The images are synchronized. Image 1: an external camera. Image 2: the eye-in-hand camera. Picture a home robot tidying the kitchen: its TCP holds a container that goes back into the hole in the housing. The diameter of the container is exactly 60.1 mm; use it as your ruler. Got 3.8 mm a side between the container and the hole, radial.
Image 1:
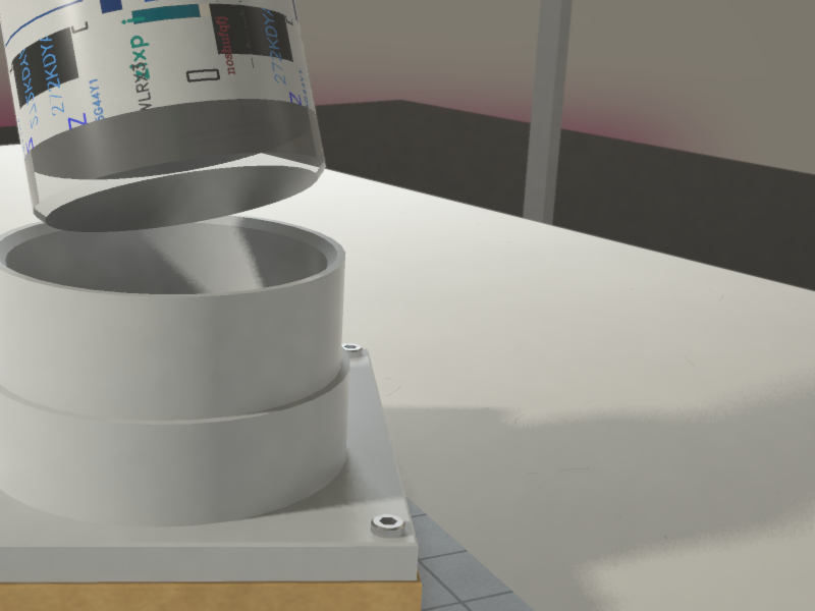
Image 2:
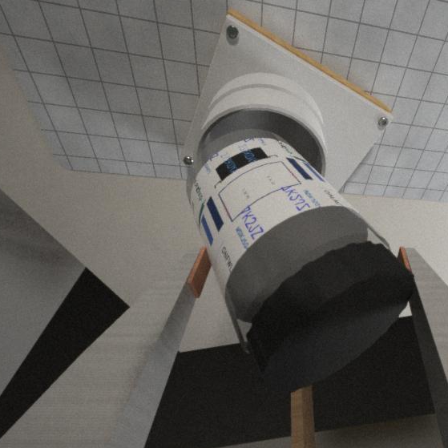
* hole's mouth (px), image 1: [170, 248]
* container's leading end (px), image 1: [184, 201]
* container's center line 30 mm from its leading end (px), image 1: [158, 60]
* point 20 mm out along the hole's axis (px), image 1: [170, 155]
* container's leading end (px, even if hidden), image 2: [246, 181]
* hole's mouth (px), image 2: [263, 169]
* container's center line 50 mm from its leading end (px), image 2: [286, 242]
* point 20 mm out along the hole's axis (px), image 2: [261, 190]
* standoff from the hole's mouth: 11.9 mm
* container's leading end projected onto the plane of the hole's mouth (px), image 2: [248, 168]
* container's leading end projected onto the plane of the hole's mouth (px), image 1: [183, 257]
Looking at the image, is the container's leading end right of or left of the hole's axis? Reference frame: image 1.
right
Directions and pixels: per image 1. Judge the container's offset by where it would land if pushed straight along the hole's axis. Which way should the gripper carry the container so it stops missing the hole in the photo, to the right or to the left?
It should carry it to the left.
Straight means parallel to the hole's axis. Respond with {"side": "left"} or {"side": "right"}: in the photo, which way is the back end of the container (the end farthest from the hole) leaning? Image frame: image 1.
{"side": "left"}
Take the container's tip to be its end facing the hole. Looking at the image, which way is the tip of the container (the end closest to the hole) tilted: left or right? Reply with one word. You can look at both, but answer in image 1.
right
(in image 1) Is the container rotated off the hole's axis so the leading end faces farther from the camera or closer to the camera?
closer
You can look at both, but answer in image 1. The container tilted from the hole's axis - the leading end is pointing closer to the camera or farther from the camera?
closer
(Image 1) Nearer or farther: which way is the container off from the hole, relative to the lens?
Nearer
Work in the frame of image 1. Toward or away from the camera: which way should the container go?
Away from the camera
